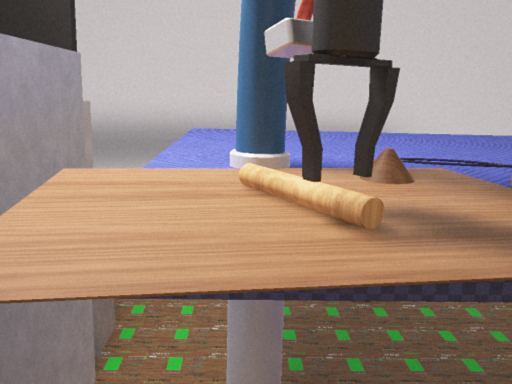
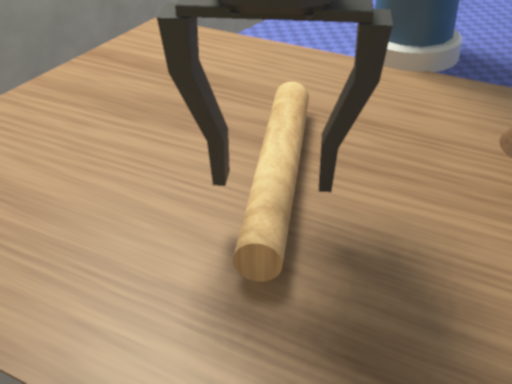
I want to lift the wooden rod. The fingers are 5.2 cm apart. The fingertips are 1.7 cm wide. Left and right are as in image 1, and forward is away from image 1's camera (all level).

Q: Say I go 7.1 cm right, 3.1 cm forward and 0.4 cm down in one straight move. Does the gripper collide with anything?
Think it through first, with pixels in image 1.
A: Path of the gripper's tip: (337, 178) to (407, 178)
Height above the table: 3.4 cm to 3.0 cm
Nothing is in the way.
Answer: No.
